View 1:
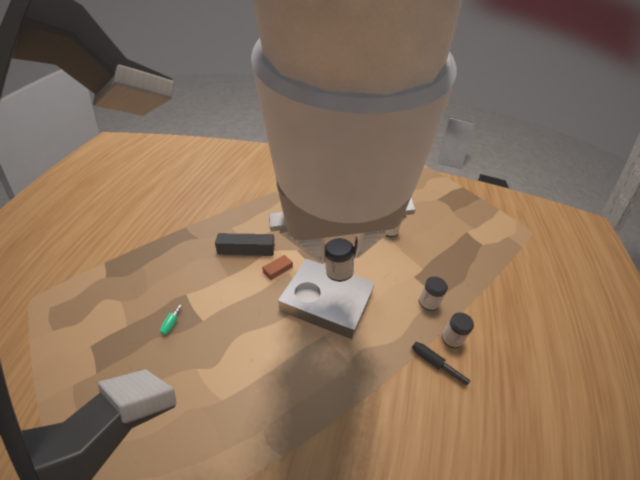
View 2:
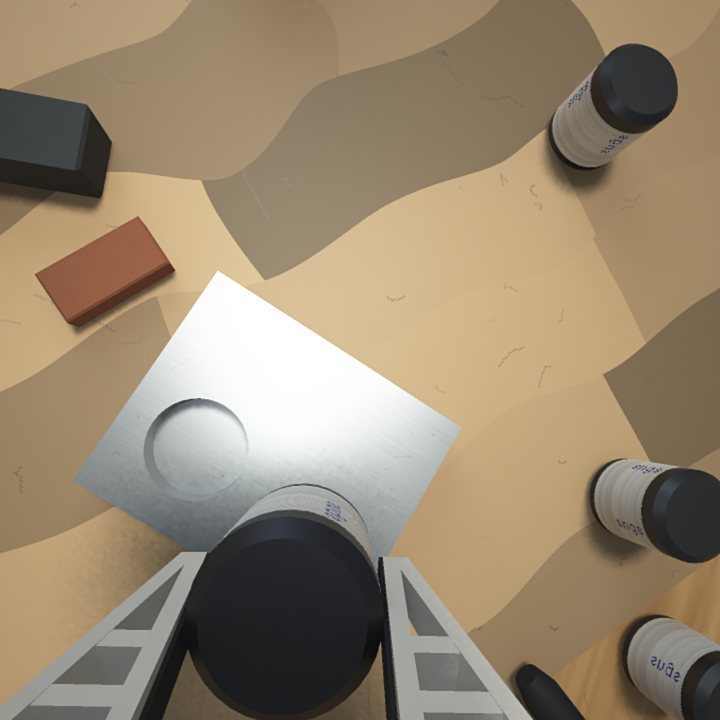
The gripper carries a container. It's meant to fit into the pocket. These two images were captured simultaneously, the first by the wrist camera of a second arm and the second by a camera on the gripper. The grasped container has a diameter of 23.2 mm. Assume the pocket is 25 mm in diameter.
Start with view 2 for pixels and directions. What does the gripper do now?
Swing the container's back end 6.5 deg right, pivoting on its leading end. Shift the container 25 mm left and 14 mm up in the image. Then push it straight in.

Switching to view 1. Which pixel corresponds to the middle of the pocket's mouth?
(307, 292)

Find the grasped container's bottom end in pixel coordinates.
(339, 272)

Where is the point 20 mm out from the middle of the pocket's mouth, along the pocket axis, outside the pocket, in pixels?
(308, 278)

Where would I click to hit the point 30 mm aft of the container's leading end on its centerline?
(339, 246)

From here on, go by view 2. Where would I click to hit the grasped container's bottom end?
(303, 550)

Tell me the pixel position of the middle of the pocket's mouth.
(196, 449)

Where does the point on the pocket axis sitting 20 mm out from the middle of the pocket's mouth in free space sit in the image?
(180, 457)

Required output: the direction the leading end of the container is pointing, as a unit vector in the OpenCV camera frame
[-0.03, 0.09, 1.00]

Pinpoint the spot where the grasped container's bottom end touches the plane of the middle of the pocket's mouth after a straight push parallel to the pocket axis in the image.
(297, 505)

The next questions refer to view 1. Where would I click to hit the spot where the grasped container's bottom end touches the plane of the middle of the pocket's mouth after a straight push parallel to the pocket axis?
(335, 301)

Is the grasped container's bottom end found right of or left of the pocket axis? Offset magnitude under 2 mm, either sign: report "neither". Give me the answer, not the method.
right

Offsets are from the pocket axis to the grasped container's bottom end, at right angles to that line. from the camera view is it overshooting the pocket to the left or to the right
to the right

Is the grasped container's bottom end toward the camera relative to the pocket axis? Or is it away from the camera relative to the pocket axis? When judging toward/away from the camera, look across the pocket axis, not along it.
toward

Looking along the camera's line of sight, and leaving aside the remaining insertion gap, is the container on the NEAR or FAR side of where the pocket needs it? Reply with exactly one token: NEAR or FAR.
NEAR

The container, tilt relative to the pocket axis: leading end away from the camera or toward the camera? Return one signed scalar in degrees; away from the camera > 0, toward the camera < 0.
1.0
